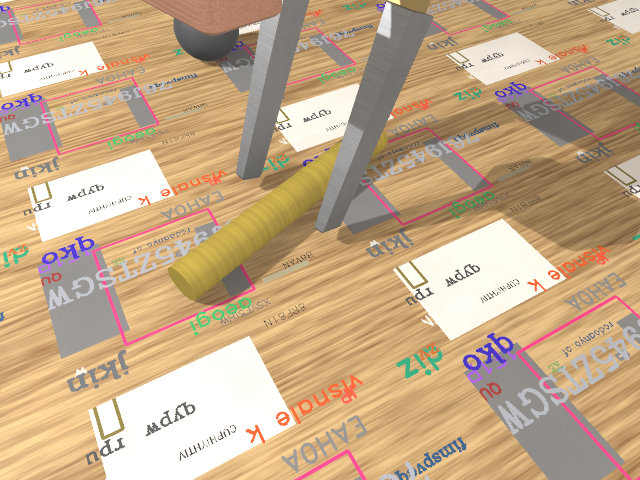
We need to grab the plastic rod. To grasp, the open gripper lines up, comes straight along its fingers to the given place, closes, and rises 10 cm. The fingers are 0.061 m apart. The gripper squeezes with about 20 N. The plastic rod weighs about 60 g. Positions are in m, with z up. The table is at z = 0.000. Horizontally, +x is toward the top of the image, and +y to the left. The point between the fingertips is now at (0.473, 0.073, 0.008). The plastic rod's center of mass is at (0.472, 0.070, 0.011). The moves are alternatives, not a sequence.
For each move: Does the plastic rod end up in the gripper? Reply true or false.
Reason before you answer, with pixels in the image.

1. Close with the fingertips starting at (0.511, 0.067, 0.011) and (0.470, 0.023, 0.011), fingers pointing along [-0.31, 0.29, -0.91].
Open fingertips: (296, 157) and (368, 202)
Their height above the table: 0.011 m
Way in: clear.
The fingers overlap it by 0.016 m from their tips.
Width at the pads: 0.022 m
Once gripped, the pads press on it head-on.
Weight: about 60 g
Center of mass: (290, 200)
The pads can hold that.
Answer: true

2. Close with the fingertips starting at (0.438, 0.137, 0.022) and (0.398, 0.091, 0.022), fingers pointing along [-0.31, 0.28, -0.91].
Open fingertips: (166, 228) and (241, 289)
Their height above the table: 0.022 m
Way in: clear.
The fingers overlap it by 0.004 m from their tips.
They meet a corner or a slope.
That's too steep for friction to hold.
Answer: false

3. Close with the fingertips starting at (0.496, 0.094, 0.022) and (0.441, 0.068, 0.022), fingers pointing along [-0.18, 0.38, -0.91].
Open fingertips: (252, 160) and (291, 225)
Their height above the table: 0.022 m
Way in: clear.
The fingers overlap it by 0.005 m from their tips.
They meet a corner or a slope.
That's too steep for friction to hold.
Answer: false
